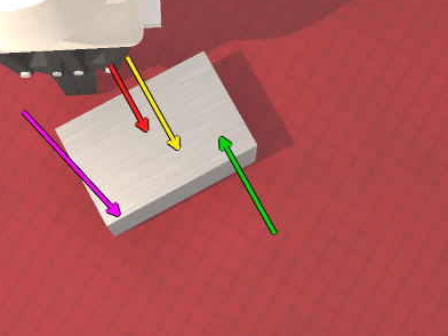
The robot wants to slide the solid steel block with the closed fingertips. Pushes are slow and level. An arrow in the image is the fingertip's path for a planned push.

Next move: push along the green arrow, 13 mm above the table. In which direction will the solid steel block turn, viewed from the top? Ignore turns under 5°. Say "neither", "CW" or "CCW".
CCW
